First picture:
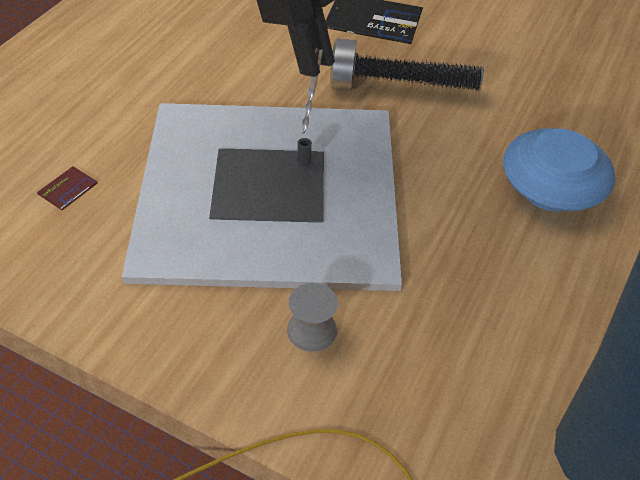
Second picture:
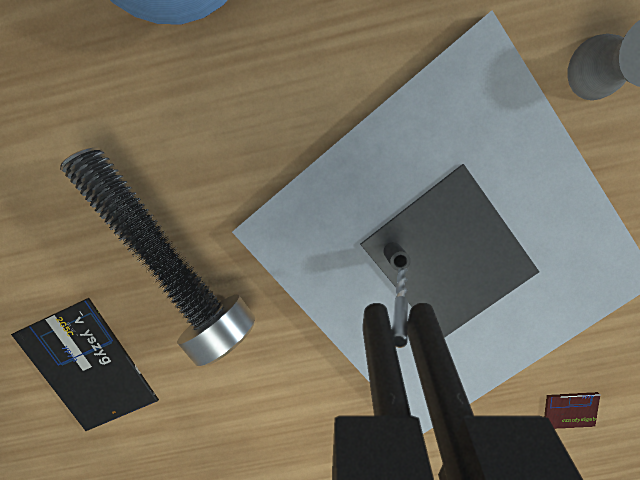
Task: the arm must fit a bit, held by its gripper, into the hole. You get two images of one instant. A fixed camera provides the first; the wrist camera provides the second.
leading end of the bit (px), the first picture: (303, 132)
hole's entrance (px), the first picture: (304, 142)
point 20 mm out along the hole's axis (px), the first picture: (305, 120)
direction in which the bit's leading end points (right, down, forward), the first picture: [-0.18, 0.77, 0.61]
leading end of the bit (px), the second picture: (402, 270)
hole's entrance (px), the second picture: (400, 261)
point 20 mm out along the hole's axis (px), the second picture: (411, 276)
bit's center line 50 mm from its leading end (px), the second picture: (400, 323)
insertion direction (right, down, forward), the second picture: [0.00, -0.25, 0.97]
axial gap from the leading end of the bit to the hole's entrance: 8 mm
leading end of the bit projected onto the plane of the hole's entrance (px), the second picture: (398, 264)
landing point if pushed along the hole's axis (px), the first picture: (303, 141)

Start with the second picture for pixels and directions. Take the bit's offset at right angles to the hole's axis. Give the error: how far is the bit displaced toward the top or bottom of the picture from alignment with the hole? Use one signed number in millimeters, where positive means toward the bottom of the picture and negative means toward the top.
+2 mm

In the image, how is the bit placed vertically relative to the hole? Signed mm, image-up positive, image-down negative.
-2 mm

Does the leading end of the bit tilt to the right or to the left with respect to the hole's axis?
right
